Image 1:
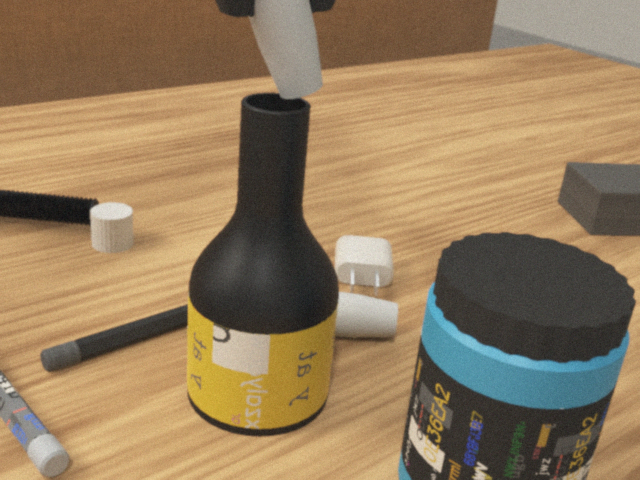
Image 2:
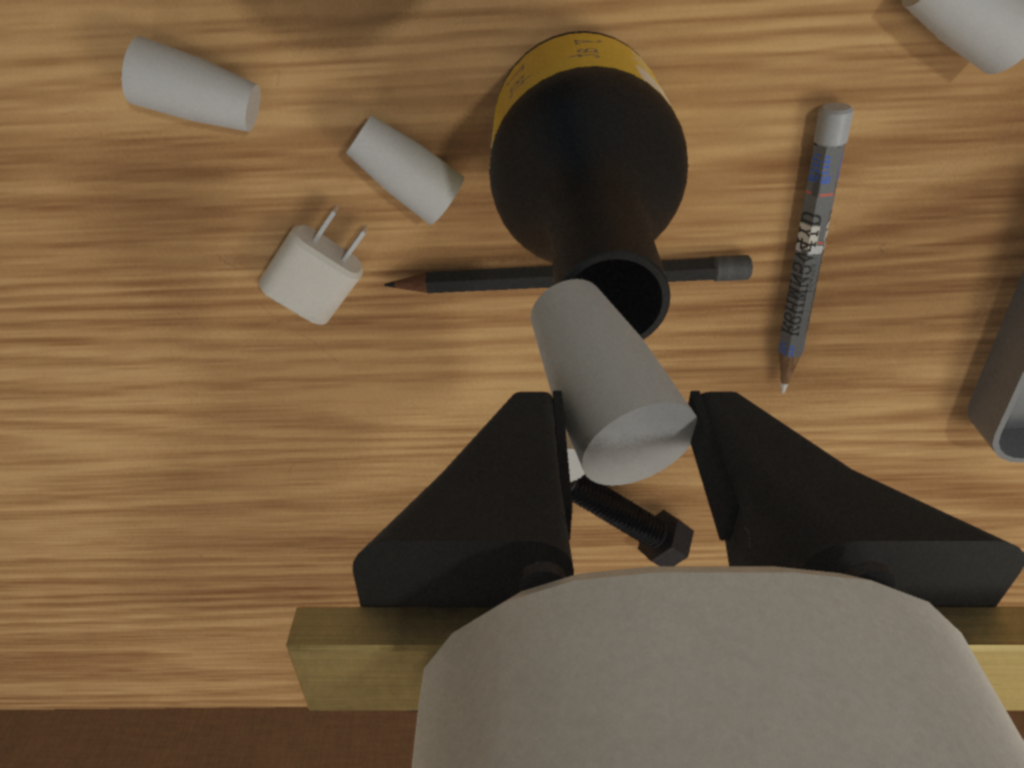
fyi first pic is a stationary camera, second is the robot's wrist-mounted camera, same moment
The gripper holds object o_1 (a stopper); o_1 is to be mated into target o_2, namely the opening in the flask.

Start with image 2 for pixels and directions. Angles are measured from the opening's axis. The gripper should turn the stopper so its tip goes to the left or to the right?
So the tip goes to the right.
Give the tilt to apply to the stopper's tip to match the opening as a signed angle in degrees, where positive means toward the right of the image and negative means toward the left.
+15.6°
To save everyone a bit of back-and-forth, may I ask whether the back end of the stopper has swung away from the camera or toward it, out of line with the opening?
Away
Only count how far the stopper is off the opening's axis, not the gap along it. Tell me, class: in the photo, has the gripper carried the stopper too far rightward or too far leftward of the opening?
It has carried it too far leftward.
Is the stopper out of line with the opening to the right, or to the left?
left
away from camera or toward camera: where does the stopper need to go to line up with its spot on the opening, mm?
away from camera, 2.4 mm
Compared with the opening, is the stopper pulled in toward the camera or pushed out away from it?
Pulled in
